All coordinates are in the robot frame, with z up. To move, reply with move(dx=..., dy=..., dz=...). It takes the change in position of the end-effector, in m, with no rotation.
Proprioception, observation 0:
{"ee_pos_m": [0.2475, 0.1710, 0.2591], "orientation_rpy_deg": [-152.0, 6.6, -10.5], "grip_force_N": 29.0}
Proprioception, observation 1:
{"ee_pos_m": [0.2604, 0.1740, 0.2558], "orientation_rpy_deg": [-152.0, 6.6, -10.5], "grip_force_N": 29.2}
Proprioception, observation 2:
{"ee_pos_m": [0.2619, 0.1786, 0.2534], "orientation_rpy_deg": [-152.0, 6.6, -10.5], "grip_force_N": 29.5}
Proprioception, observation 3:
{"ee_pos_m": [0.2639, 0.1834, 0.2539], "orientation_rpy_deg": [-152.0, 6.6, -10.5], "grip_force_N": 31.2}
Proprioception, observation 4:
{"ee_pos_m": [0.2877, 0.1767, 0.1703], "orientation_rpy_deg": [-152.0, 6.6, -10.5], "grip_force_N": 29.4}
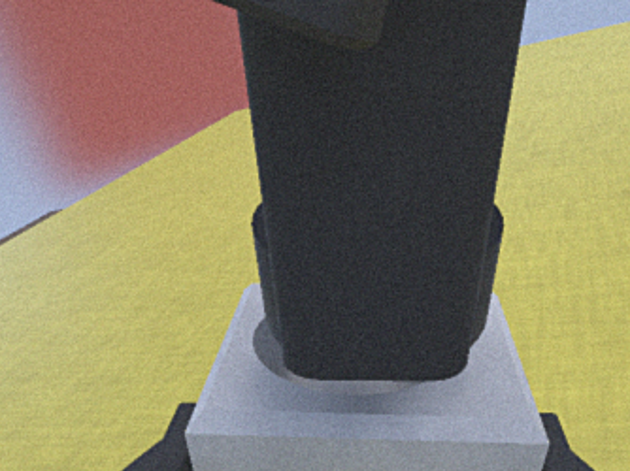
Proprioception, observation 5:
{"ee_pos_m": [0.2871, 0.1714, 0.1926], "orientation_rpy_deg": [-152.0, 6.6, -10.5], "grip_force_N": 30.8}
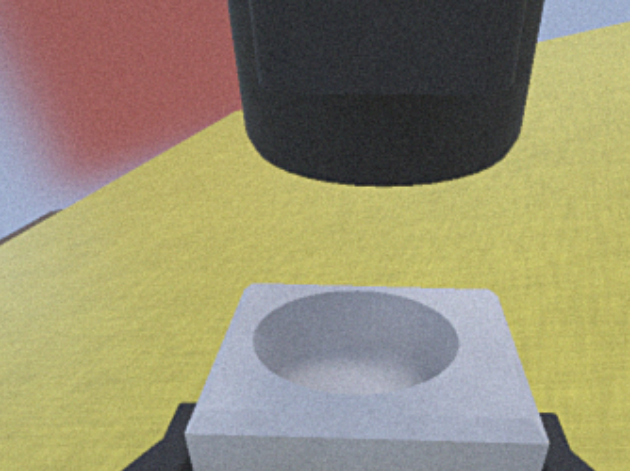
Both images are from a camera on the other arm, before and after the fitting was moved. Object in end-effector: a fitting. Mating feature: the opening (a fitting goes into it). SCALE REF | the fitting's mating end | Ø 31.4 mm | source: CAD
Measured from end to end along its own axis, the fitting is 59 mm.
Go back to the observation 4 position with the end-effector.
move(dx=0.0006, dy=0.0053, dz=-0.0223)
